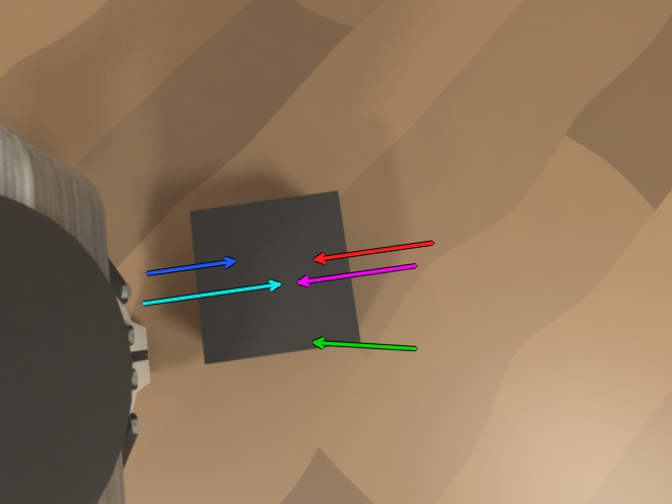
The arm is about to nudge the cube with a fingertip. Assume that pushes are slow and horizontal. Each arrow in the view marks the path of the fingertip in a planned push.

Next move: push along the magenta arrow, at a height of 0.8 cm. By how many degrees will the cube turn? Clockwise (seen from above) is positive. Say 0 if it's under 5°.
0
